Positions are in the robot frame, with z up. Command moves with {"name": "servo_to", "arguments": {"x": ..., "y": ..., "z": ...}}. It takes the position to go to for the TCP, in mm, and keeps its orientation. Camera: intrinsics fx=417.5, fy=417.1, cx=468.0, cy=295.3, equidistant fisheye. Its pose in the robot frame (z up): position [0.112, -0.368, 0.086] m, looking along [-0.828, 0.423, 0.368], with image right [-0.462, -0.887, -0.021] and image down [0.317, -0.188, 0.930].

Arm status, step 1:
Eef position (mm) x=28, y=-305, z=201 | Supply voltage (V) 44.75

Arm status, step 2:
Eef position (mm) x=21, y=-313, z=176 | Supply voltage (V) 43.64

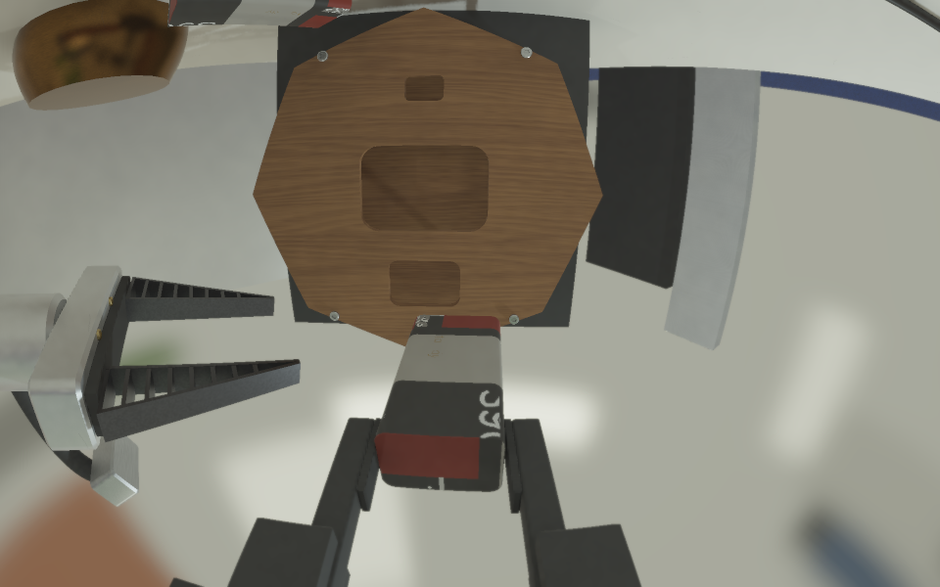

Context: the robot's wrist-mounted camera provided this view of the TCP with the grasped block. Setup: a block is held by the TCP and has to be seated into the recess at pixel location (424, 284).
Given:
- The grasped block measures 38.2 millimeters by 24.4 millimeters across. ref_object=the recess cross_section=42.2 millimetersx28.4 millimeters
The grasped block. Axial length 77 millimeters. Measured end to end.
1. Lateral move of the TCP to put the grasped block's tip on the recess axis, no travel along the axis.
{"name": "servo_to", "arguments": {"x": 31, "y": -295, "z": 172}}
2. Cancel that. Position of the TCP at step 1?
x=28, y=-305, z=201
